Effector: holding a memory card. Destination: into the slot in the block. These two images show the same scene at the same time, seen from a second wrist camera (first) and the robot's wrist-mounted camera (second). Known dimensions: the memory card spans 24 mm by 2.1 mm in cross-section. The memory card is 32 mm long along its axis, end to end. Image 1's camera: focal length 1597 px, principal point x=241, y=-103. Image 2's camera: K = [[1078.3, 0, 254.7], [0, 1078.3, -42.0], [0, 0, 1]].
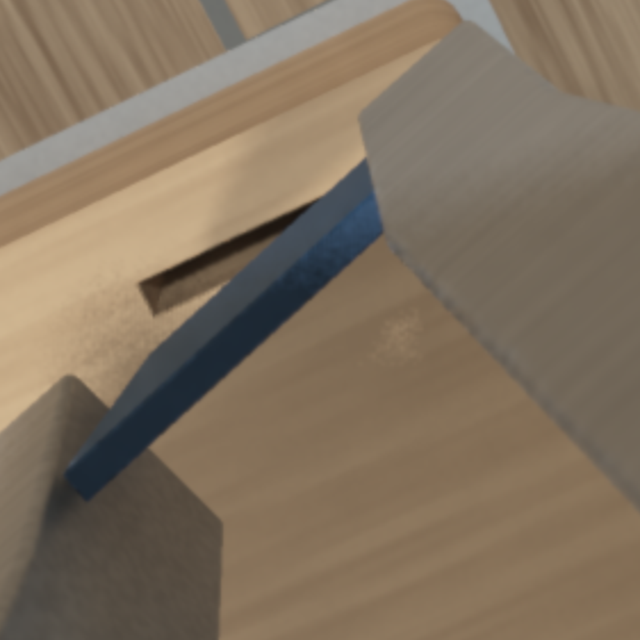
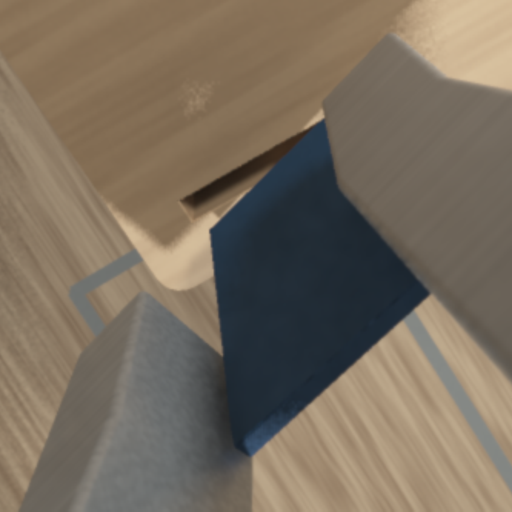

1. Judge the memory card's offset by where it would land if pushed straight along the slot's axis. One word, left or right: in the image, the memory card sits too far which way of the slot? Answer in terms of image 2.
right
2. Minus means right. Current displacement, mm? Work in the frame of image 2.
-1.0 mm
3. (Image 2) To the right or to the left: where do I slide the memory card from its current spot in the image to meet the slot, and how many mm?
To the left, 1.0 mm
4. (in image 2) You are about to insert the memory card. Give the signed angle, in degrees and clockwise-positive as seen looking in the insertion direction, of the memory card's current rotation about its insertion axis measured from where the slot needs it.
-17°
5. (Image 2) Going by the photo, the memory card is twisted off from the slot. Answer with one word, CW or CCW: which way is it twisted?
CCW
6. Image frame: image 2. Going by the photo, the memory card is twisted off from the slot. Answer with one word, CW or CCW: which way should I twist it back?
CW
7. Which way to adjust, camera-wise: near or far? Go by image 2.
Far.
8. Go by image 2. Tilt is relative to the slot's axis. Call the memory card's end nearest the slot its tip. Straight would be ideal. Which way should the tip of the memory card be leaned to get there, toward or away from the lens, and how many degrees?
Away from the lens, 9°
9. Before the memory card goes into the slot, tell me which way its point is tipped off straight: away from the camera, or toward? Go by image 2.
Toward
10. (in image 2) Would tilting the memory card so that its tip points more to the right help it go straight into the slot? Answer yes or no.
yes
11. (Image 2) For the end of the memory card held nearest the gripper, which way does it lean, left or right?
right
